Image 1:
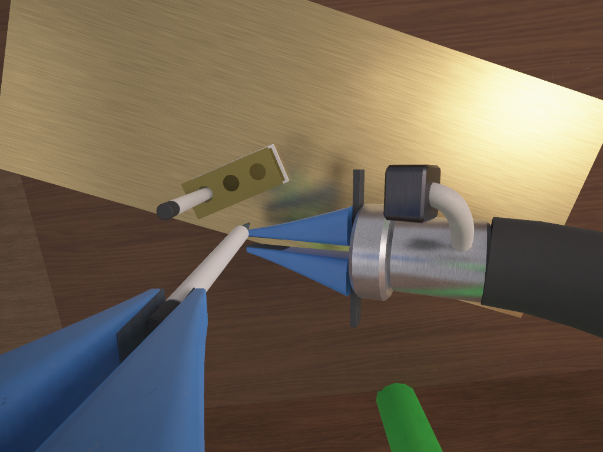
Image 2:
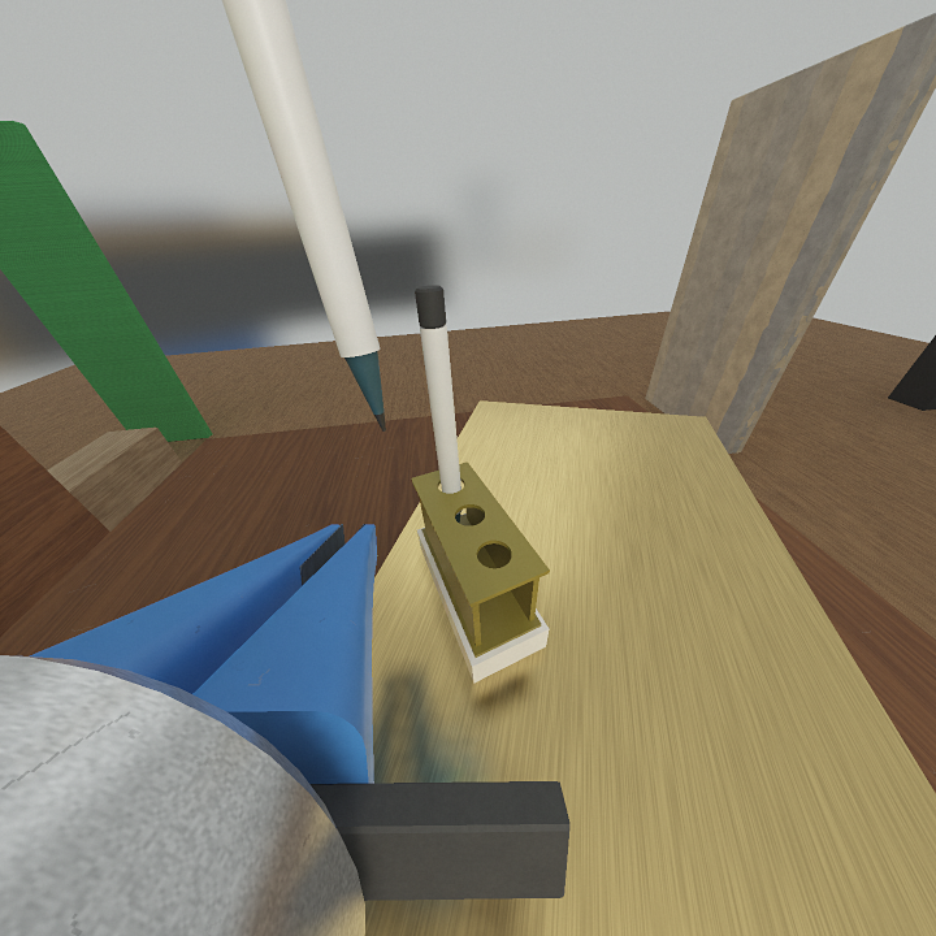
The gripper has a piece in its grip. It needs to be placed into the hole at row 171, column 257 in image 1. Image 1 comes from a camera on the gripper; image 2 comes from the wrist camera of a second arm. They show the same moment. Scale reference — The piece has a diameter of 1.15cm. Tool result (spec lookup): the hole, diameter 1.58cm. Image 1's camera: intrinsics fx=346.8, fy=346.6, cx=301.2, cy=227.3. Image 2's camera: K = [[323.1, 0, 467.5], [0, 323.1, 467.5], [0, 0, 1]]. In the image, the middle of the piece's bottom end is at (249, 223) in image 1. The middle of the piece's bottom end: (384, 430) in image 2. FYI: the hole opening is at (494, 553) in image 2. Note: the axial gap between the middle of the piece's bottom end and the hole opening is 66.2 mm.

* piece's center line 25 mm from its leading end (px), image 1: (240, 233)
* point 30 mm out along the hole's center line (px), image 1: (253, 173)
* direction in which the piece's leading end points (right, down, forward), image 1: [0.10, -0.29, 0.95]
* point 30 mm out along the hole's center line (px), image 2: (493, 504)
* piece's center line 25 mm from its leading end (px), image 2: (360, 353)
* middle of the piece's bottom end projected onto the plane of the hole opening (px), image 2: (414, 557)
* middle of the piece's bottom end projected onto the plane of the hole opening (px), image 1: (258, 209)
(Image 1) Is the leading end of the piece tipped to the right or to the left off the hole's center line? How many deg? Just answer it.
6° right
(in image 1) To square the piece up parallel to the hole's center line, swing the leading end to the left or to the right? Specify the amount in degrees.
6° left
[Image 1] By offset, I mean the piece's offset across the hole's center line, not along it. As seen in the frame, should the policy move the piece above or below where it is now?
Above
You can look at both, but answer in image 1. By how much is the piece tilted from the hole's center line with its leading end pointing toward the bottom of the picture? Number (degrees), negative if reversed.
-5
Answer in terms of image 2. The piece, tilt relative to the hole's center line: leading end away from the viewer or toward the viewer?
toward
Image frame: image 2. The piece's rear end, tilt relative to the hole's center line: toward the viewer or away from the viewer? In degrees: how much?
6° away
